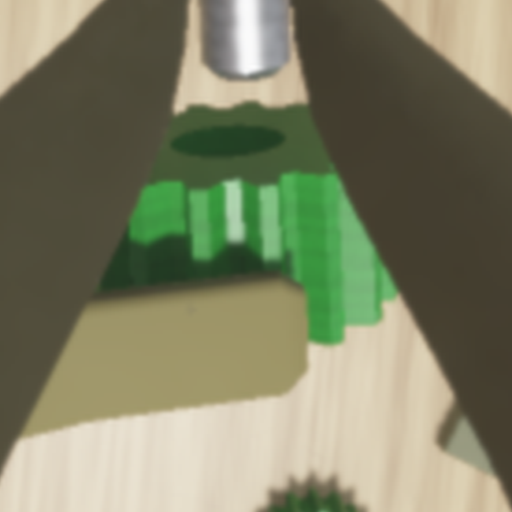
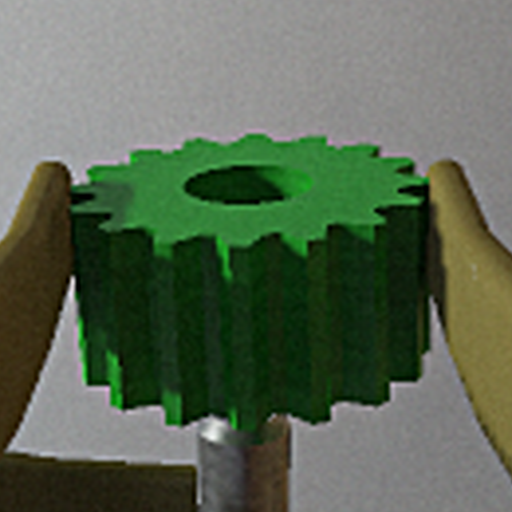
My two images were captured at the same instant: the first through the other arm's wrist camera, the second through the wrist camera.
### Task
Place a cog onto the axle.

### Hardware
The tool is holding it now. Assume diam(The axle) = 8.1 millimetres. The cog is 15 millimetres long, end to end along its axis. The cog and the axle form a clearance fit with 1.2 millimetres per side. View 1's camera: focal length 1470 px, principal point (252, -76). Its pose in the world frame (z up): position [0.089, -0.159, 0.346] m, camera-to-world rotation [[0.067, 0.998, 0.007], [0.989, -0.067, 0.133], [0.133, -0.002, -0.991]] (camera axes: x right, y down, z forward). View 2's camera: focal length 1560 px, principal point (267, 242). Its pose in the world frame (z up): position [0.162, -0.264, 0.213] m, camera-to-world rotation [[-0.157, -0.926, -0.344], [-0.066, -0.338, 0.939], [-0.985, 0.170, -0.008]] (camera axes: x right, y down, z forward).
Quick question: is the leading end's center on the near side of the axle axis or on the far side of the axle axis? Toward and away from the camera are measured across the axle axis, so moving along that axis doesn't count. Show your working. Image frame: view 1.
View 1: leading end at (227, 140), axle at (246, 73)
View 2: leading end at (255, 352), axle at (243, 411)
Let g be the gap along the axis, d the offset away from view 1's camera, and s the offset to the right in view 1
s ≈ -2.0 mm
In view 1 it looks 5.9 mm out along the axis: 0.97 g - 0.26 d = 5.9
In view 2 it looks 1.0 mm across the axis (right is positive): 0.99 d - 0.17 s = 1.0
Solving: g = 6.3 mm, d = 0.7 mm
Answer: far side
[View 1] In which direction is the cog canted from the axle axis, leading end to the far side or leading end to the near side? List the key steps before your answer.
Leading end at (227, 140)
10 mm back along its center line: (233, 247)
If it were straight, that would be at (233, 246)
The difference has a component of 1.5 px to the near side
At about 4.17 px/mm, that's 1.5 / 4.17 = 0.4 mm
Its tail end leans asin(0.4 / 10) = 2° that way, so its leading end points to the far side
Answer: far side
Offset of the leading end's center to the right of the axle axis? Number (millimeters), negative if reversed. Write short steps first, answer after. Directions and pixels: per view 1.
Leading end at (227, 140), axle at (246, 73)
Gap along the axis ≈ 6.3 mm
Pushed straight on, it lands at (224, 72)
Its miss has a component of 22.0 px left
Scale that way ≈ 11.23 px/mm
Offset = 22.0 / 11.23 = 2.0 mm
Answer: -2.0
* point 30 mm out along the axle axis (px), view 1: (261, 389)
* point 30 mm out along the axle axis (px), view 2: (241, 68)
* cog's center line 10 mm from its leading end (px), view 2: (250, 239)
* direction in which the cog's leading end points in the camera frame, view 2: [0.04, 0.94, 0.34]
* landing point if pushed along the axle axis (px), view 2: (255, 420)
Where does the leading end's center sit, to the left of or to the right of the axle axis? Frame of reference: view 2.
right
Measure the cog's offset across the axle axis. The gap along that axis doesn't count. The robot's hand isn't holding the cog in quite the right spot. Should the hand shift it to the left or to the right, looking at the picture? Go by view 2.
It should shift it to the left.
